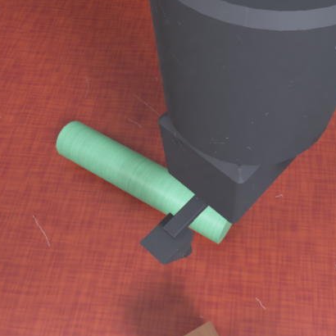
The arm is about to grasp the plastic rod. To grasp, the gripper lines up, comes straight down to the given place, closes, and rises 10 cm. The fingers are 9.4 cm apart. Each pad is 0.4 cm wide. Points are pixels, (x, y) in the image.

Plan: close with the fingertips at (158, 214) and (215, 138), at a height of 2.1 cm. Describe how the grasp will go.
It's held firmly, and lifts cleanly.
